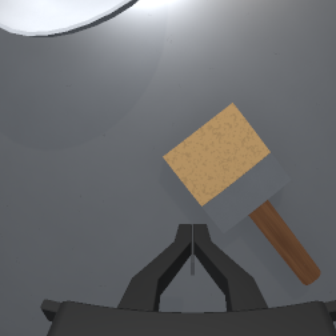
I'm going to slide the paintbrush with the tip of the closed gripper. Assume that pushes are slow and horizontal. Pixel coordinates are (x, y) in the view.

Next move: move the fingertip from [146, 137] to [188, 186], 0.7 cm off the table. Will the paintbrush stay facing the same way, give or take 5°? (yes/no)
no
